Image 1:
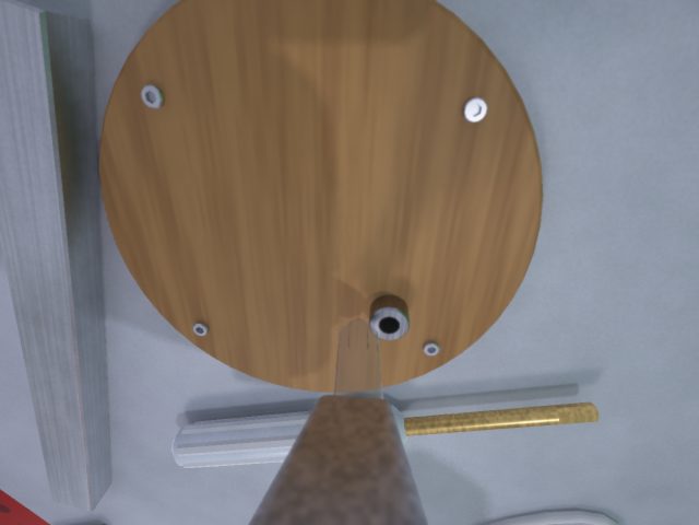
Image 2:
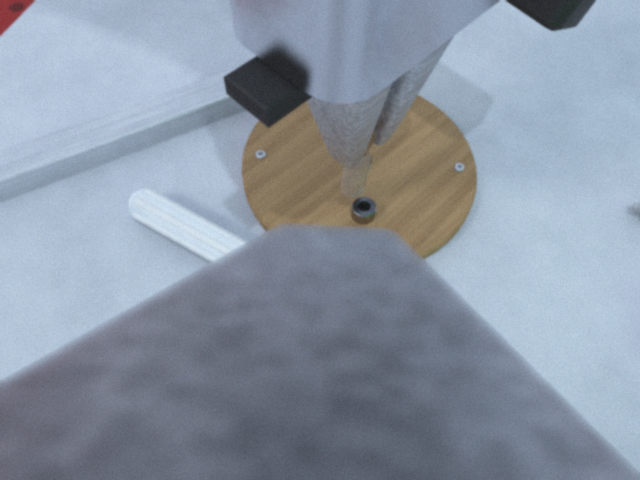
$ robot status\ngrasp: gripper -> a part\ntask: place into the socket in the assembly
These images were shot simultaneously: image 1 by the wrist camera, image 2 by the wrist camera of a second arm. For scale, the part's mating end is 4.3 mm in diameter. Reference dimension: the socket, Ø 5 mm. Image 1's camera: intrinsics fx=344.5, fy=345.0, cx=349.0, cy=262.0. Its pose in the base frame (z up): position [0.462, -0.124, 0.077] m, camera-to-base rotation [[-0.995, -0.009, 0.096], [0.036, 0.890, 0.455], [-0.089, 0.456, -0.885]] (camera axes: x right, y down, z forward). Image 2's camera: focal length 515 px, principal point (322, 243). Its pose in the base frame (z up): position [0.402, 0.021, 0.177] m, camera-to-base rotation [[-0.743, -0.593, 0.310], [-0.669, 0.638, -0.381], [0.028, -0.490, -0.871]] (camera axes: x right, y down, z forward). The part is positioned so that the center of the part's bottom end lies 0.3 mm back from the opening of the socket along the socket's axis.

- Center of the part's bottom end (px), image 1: (358, 324)
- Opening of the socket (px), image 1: (389, 325)
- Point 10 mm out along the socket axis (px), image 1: (389, 355)
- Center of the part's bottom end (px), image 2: (350, 194)
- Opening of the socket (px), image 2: (364, 206)
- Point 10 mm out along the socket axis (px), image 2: (367, 191)
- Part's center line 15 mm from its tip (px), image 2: (356, 172)
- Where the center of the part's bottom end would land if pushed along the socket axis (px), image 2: (350, 195)
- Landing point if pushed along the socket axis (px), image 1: (358, 323)

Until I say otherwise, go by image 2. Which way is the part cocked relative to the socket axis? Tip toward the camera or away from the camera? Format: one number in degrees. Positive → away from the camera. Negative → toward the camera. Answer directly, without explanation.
2

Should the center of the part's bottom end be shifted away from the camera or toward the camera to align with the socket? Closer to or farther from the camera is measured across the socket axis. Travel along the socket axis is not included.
Toward

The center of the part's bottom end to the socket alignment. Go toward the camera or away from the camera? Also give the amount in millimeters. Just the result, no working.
Toward, 4 mm

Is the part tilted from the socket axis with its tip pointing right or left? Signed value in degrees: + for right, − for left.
-3

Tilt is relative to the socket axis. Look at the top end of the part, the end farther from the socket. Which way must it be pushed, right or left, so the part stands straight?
Left
